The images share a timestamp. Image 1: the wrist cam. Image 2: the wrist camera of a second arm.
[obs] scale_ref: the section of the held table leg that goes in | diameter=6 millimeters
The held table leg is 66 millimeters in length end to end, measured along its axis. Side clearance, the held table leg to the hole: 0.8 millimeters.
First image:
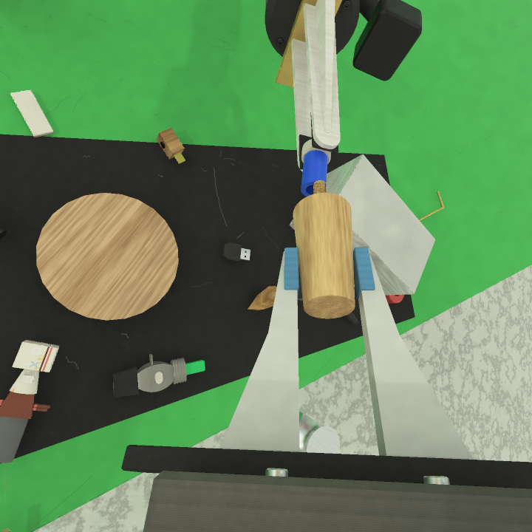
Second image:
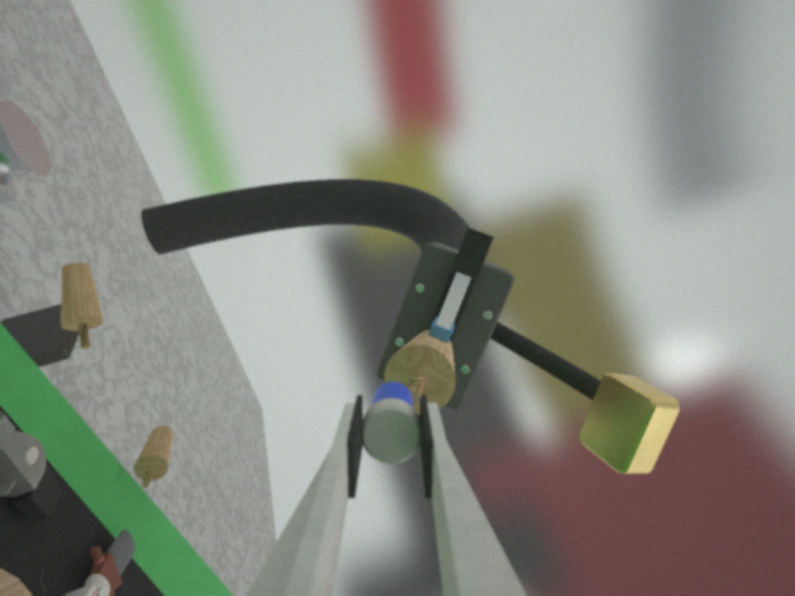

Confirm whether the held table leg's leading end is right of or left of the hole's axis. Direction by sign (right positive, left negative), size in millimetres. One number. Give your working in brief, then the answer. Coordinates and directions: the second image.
Tip at (411, 398), hole at (392, 401)
Gap along the axis ≈ 0.9 mm
Pushed straight in, it lands at (411, 399)
Its miss has a component of 19.2 px right
Scale that way ≈ 3.18 px/mm
Offset = 19.2 / 3.18 = 6.0 mm
Answer: 6.0

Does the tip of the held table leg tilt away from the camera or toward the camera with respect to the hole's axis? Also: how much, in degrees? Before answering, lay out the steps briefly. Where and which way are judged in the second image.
Tip at (411, 398)
50 mm back along its center line: (428, 358)
If it were straight, that would be at (407, 362)
The difference has a component of 3.5 px toward the camera
At about 2.31 px/mm, that's 3.5 / 2.31 = 1.5 mm
Its rear end leans asin(1.5 / 50) = 2° that way, so its tip points away from the camera
Answer: Away, 2 degrees

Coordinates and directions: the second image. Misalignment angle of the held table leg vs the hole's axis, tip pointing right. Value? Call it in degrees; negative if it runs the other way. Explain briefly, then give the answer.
Tip at (411, 398)
50 mm back along its center line: (428, 358)
If it were straight, that would be at (407, 362)
The difference has a component of 20.8 px right
At about 2.34 px/mm, that's 20.8 / 2.34 = 8.9 mm
Its rear end leans asin(8.9 / 50) = 10° that way, so its tip points left
Answer: -10
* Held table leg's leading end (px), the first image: (319, 184)
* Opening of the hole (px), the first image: (313, 190)
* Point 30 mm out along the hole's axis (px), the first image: (309, 242)
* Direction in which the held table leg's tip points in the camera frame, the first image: [0.04, -0.82, 0.57]
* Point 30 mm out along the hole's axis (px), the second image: (393, 376)
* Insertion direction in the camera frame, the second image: [0.00, 0.09, -1.00]
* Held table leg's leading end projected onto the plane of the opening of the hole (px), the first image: (319, 183)
